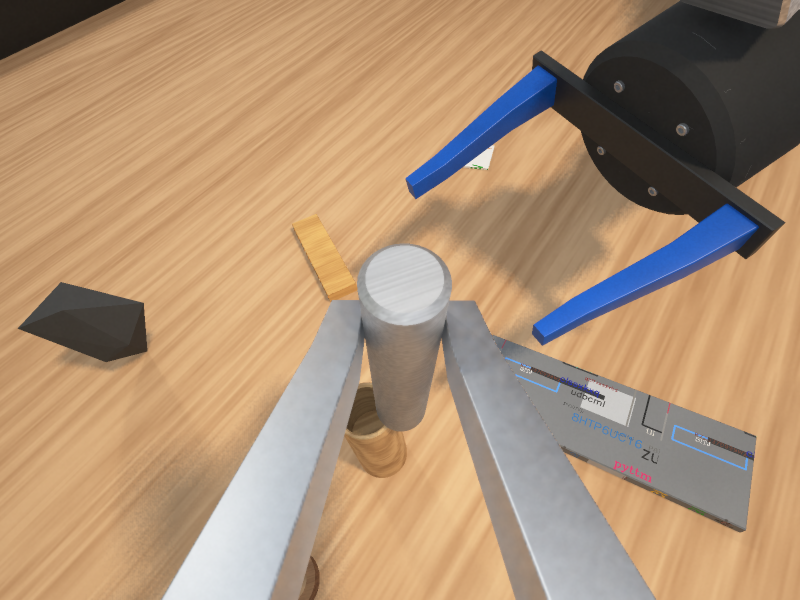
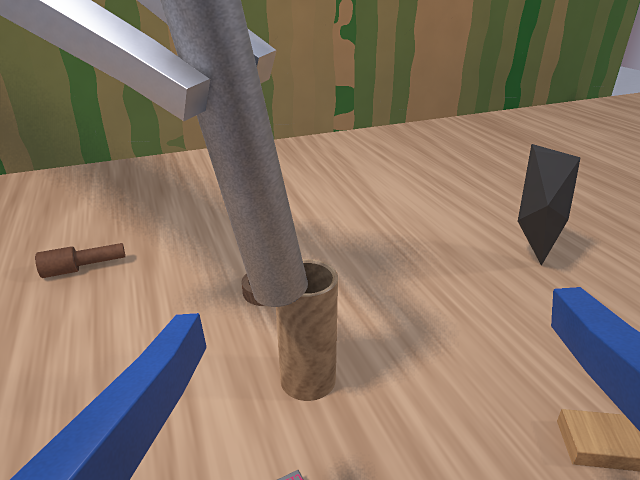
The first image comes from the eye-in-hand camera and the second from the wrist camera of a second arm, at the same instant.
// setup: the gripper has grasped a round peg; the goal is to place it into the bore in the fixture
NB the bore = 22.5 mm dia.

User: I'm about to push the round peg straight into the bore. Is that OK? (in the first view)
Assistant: Not yet. Swing the round peg's upper end 3 degrees left and 9 degrees to the far side, pivoting on its tip. Shift the round peg 15 mm left and 6 mm to the far side. Then guide it straight in.
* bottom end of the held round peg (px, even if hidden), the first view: (400, 407)
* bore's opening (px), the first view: (365, 409)
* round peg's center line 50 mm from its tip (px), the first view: (402, 368)
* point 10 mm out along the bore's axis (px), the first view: (361, 400)
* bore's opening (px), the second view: (306, 276)
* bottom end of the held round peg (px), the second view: (281, 292)
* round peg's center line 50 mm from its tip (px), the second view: (250, 177)
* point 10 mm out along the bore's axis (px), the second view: (305, 256)
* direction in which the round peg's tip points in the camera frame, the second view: [0.17, 0.84, 0.52]
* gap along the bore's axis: 2 mm
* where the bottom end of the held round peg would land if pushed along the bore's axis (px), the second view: (282, 295)
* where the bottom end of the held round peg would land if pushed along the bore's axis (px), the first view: (401, 408)
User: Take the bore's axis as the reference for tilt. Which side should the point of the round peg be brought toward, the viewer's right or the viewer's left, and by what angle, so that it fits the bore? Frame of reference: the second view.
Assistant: The viewer's left, 10°
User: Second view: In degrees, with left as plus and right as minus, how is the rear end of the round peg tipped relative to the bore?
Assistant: +10°
